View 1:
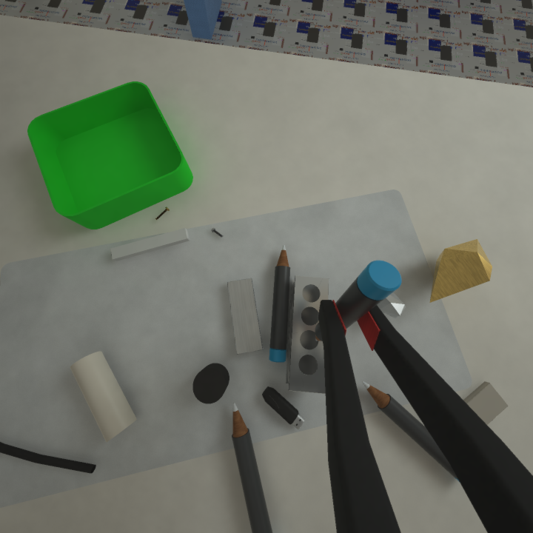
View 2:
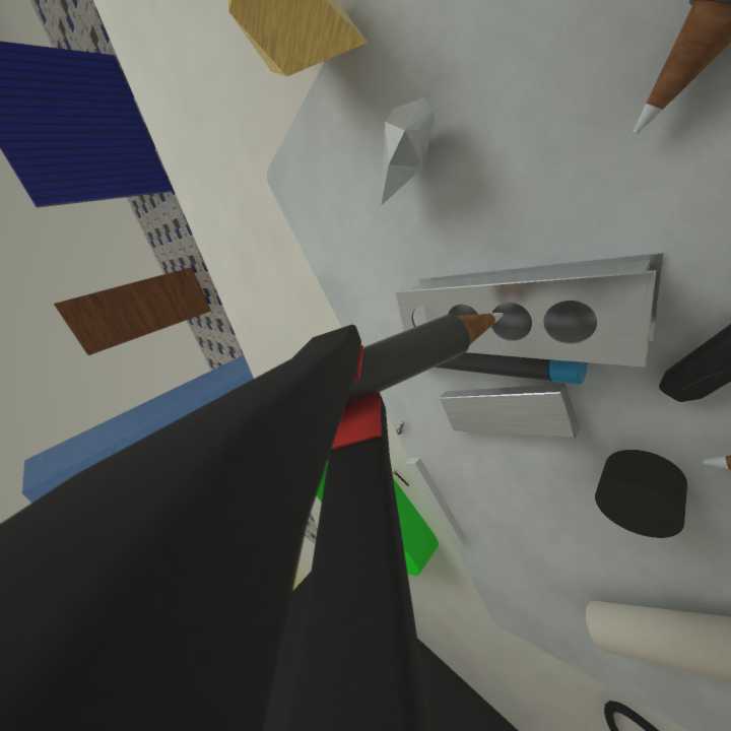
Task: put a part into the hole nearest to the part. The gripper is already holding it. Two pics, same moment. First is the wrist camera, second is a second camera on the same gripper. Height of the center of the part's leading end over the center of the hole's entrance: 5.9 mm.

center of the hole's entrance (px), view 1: [309, 339]
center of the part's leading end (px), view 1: [316, 339]
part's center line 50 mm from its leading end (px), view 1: [332, 324]
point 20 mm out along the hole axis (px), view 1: [313, 341]
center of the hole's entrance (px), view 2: [510, 322]
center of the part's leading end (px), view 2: [501, 314]
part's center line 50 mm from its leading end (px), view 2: [413, 351]
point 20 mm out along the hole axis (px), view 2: [492, 339]
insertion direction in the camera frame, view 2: [0.67, -0.45, 0.59]
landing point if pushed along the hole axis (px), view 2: [506, 310]
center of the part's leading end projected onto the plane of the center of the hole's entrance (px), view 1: [315, 339]
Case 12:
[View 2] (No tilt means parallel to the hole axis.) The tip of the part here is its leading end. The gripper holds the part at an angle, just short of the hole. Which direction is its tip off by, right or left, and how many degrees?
Right, 19 degrees
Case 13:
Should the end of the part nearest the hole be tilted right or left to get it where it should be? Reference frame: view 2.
left
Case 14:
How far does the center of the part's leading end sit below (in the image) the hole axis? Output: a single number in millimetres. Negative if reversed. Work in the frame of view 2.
-5.4
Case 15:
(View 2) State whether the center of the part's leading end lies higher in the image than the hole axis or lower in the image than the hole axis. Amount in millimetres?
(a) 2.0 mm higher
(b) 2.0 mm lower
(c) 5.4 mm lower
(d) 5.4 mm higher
d
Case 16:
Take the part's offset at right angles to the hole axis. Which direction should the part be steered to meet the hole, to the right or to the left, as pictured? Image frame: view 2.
It should be steered to the right.
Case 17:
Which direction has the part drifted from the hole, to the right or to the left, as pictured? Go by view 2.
It has drifted to the left.
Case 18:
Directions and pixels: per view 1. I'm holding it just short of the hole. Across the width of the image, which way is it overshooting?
To the right.
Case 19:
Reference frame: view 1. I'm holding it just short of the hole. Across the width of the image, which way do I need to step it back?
To the left.
